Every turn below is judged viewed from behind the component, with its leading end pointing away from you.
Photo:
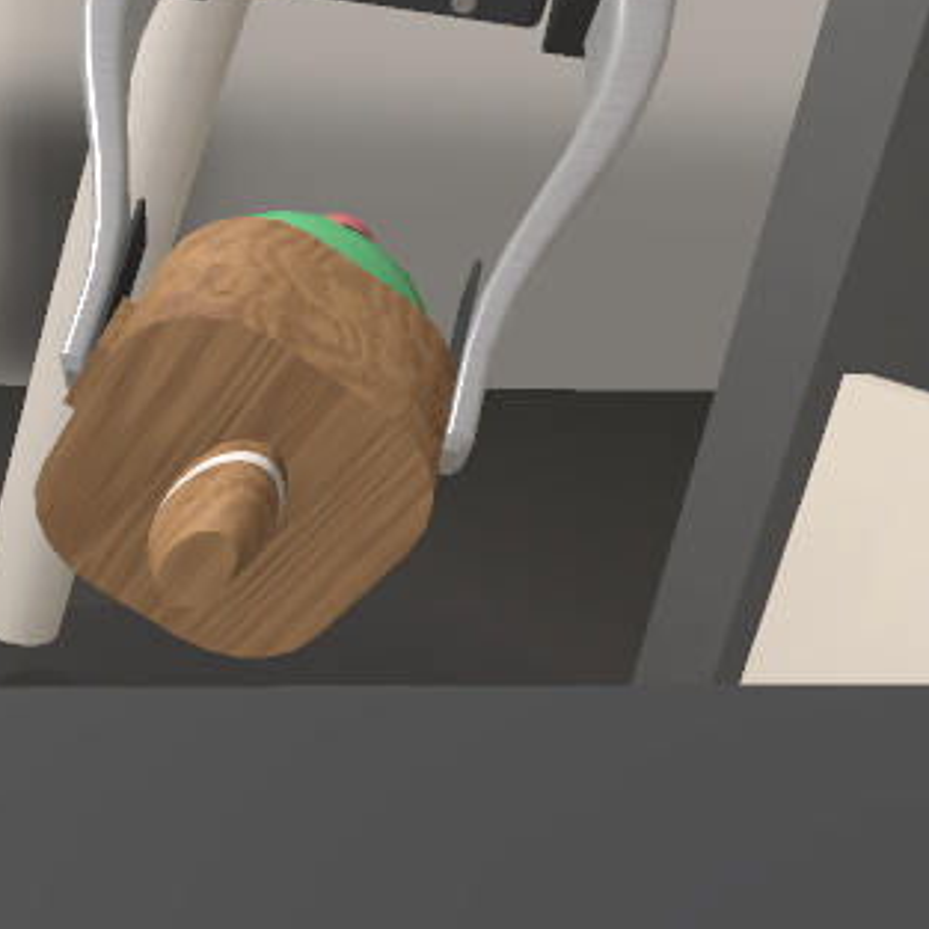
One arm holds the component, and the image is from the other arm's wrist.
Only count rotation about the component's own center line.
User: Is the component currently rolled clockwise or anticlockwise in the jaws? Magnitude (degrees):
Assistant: Anticlockwise, 24 deg
